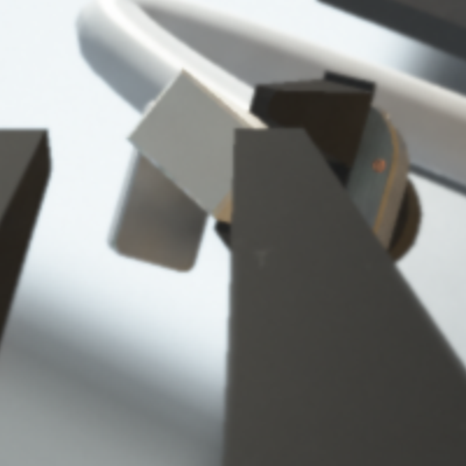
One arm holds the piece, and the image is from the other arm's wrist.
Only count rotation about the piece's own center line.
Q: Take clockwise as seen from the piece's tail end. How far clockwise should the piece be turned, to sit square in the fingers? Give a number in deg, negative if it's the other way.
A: 24
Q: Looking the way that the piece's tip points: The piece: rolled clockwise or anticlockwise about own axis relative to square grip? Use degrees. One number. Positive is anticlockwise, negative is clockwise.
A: 24
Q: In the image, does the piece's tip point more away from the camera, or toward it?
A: Toward
